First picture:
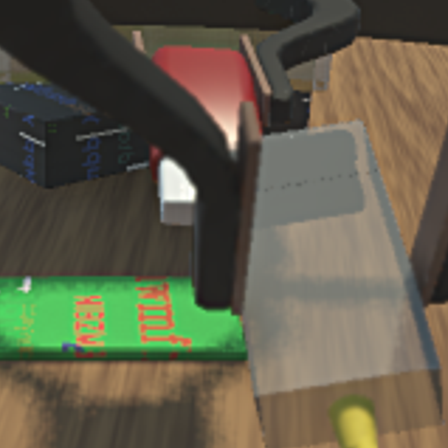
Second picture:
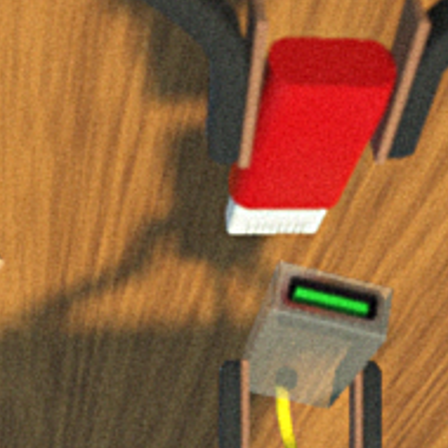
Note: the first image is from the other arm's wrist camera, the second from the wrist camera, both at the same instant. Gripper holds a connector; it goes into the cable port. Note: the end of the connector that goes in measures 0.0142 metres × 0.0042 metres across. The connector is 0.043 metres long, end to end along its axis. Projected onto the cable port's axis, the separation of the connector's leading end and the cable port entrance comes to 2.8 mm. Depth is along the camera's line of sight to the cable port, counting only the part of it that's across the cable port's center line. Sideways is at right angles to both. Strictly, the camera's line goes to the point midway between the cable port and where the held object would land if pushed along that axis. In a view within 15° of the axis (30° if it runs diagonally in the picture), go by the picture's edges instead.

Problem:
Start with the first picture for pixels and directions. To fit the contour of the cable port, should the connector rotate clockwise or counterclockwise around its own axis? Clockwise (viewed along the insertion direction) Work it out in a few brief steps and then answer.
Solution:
Across its leading end, its midline runs from (161,212) to (266,219)
Matched to the cable port, that would run from (162,224) to (265,207)
So it's rolled about 16° counterclockwise
So: Clockwise
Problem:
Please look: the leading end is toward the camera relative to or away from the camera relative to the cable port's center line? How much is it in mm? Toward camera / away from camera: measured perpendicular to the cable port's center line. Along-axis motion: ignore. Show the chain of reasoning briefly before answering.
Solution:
The first picture: leading end at (213,215), cable port at (293,157)
The second picture: leading end at (271,221), cable port at (333,298)
Let g be the gap along the axis, d the offset away from the first picture's camera, and s the offset to the right in the first picture
s ≈ -11.7 mm
In the first picture it looks -5.4 mm out along the axis: 0.58 g - 0.81 d - 0.05 s = -5.4
In the second picture it looks 5.6 mm out along the axis: 0.41 g + 0.86 d + 0.31 s = 5.6
Solving: g = 2.8 mm, d = 9.4 mm
So: 9.4 mm away
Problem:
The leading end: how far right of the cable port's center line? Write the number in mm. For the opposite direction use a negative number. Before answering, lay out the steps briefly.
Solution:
Leading end at (213,215), cable port at (293,157)
Gap along the axis ≈ 2.8 mm
Pushed straight in, it lands at (215,227)
Its miss has a component of 89.7 px left
Scale that way ≈ 7.68 px/mm
Offset = 89.7 / 7.68 = 11.7 mm
So: -11.7
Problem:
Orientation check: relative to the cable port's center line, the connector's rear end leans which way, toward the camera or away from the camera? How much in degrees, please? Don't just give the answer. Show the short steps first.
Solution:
Leading end at (213,215)
30 mm back along its center line: (202,104)
If it were straight, that would be at (196,101)
The difference has a component of 4.6 px away from the camera
At about 5.38 px/mm, that's 4.6 / 5.38 = 0.9 mm
Its rear end leans asin(0.9 / 30) = 2° that way, so its leading end points toward the camera
So: 2 degrees away
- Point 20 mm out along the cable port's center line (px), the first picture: (273,79)
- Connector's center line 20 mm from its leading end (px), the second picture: (296,156)
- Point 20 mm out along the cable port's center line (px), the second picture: (362,246)
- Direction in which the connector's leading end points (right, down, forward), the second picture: [-0.03, 0.23, 0.97]
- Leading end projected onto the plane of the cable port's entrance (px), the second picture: (268,228)
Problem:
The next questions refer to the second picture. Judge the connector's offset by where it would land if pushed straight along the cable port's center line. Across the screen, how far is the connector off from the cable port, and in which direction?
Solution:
13.5 mm to the left
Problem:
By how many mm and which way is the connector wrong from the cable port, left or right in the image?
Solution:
13.5 mm left
